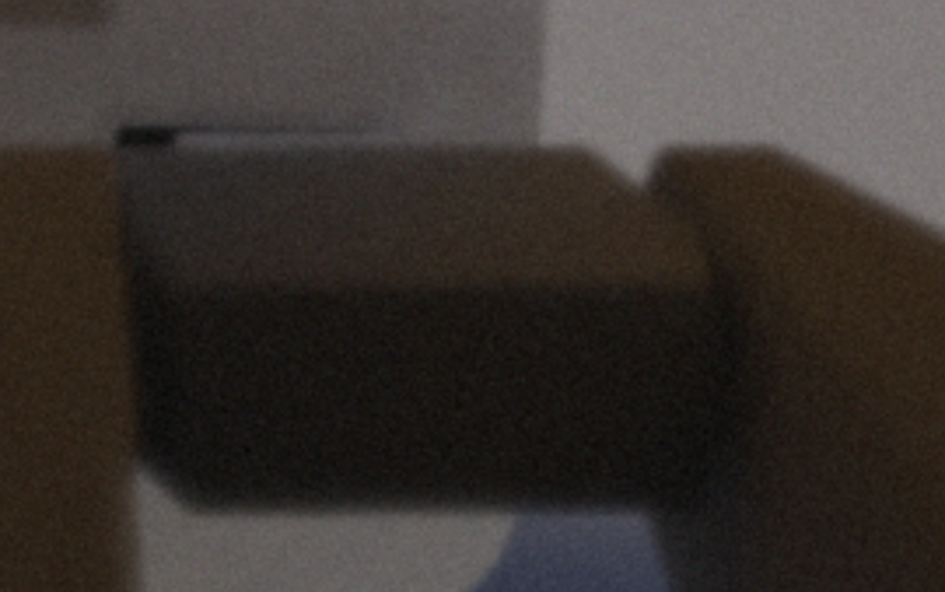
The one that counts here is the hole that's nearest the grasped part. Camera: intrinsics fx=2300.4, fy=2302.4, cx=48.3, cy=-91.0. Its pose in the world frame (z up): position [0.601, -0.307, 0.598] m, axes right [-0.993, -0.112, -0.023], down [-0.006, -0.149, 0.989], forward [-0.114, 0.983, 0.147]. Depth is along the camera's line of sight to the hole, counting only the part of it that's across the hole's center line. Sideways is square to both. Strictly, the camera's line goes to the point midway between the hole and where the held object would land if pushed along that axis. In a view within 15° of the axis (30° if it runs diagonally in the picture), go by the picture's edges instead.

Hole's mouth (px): (251, 182)
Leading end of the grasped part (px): (313, 183)
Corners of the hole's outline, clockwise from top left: (114, 124), (391, 130), (386, 239), (111, 232)
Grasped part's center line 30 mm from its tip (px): (437, 387)
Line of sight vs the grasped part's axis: 14°
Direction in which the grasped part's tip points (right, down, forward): [-0.01, -0.09, 1.00]
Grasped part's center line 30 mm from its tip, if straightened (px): (426, 445)
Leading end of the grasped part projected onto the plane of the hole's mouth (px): (300, 152)

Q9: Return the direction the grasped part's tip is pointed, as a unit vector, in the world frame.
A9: [-0.10, 0.99, 0.06]

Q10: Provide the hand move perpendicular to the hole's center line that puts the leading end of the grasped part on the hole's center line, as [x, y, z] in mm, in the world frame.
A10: [2.2, 0.2, 1.4]

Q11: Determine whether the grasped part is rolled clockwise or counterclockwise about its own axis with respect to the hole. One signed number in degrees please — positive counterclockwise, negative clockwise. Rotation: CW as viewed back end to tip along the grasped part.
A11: 1

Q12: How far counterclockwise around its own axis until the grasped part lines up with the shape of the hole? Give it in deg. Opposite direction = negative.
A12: -1

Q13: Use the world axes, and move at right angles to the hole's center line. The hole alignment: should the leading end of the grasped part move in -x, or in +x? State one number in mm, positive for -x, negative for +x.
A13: -2

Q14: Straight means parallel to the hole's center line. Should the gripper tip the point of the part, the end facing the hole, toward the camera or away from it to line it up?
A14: Toward the camera
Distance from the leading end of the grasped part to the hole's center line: 3 mm
